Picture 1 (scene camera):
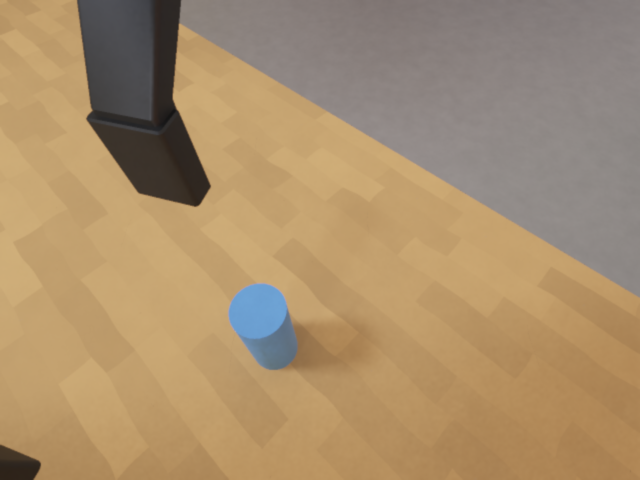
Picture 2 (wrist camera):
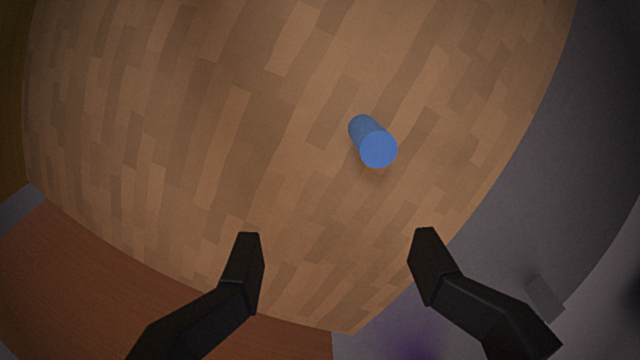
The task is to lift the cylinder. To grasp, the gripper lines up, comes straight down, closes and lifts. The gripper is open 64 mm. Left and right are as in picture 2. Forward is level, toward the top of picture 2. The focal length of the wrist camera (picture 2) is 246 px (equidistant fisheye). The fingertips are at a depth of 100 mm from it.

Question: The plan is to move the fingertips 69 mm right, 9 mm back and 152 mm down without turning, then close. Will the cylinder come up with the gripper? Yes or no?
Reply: No

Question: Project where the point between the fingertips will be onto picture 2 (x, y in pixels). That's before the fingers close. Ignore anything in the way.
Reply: (390, 151)

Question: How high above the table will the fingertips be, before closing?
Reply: 48 mm

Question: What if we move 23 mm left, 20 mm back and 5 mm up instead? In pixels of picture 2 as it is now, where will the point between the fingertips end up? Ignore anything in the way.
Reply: (286, 289)

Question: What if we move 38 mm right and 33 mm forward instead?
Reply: (439, 177)

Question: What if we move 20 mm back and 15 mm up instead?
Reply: (339, 305)

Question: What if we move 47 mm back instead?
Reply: (334, 312)
